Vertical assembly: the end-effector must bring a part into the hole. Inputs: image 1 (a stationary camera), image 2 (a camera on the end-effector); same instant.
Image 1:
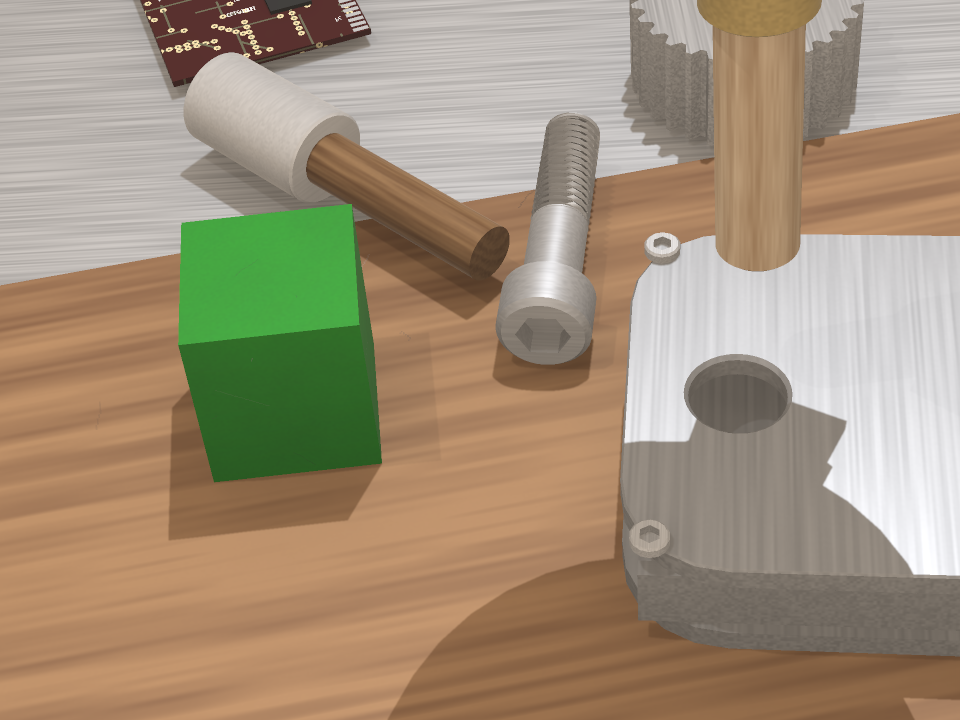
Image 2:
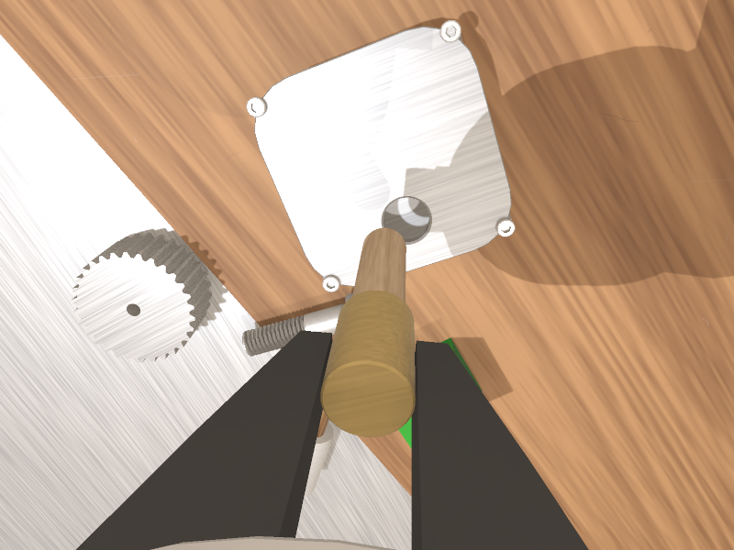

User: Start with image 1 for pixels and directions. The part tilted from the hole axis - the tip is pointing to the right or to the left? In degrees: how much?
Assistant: Right, 1.5°
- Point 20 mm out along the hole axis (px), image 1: x=740, y=313
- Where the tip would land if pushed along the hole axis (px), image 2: x=385, y=220
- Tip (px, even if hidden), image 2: x=384, y=246

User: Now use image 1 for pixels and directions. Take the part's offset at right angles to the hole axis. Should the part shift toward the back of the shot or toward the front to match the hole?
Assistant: Toward the front

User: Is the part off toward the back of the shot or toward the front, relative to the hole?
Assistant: Toward the back
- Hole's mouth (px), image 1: x=737, y=393
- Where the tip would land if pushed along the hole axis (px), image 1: x=753, y=361
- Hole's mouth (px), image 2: x=406, y=220

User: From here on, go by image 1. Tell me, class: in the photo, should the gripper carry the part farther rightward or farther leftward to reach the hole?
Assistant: It should carry it farther leftward.
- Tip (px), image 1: x=757, y=248
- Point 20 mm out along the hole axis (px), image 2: x=408, y=238
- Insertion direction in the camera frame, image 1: [0.07, 0.69, 0.72]
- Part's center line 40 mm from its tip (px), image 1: x=758, y=52
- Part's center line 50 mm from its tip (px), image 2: x=375, y=325
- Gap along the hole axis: 2.80 cm

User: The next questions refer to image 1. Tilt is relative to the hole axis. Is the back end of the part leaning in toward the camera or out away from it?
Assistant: away

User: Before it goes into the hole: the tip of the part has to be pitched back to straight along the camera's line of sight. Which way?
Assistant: Away from the lens
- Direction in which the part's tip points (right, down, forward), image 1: [0.09, 0.72, 0.69]
